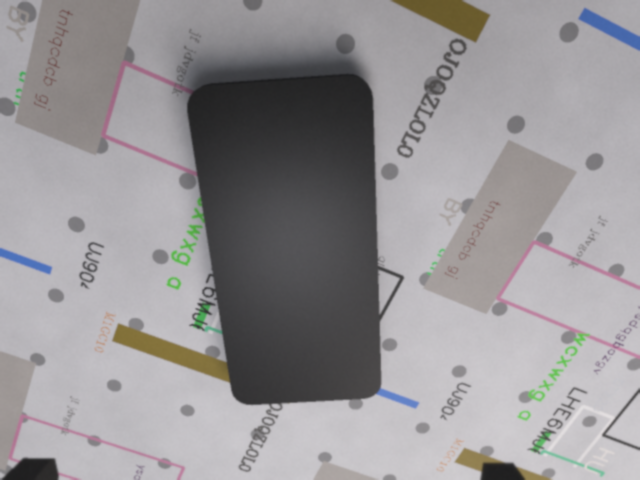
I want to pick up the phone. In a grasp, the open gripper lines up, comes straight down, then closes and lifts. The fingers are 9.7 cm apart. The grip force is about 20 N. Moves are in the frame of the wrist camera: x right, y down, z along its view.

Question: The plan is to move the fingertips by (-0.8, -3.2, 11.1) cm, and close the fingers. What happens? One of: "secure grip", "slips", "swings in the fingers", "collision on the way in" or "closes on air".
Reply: closes on air
